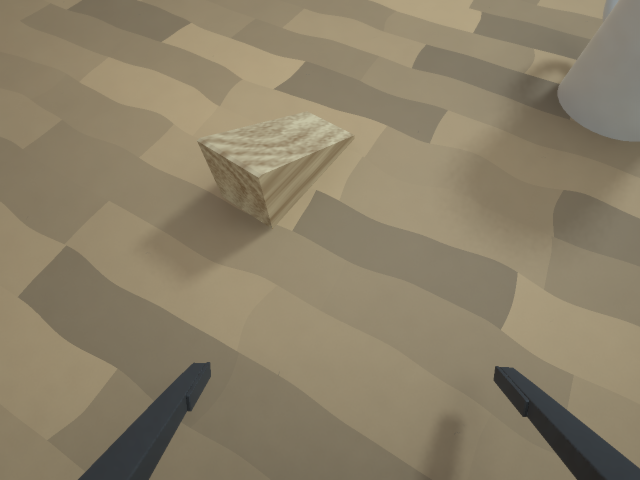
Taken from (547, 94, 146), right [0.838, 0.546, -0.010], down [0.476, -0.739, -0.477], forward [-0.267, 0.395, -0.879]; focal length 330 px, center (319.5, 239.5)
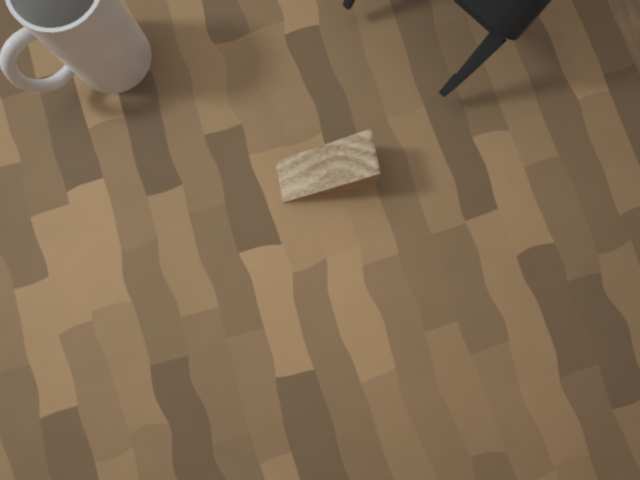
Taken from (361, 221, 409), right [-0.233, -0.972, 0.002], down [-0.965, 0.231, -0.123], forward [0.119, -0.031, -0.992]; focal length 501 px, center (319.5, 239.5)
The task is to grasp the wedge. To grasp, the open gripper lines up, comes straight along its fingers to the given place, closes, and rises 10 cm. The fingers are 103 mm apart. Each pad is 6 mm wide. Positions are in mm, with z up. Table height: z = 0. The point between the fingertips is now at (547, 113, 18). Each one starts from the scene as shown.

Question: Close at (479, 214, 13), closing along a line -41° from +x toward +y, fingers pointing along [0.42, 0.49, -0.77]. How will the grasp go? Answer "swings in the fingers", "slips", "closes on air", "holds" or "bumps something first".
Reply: slips

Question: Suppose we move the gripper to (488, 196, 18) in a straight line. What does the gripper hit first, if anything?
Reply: The wedge
